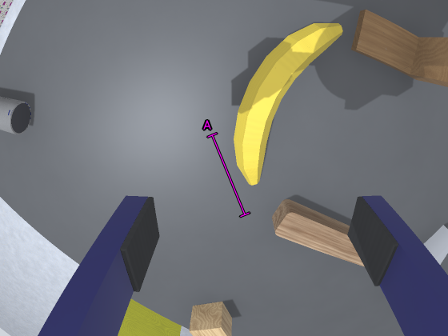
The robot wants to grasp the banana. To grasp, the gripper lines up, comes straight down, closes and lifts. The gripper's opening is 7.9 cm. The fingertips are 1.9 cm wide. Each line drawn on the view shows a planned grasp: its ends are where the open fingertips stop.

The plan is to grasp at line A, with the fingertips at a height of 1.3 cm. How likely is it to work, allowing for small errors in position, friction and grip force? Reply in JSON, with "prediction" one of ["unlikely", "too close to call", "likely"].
{"prediction": "unlikely"}
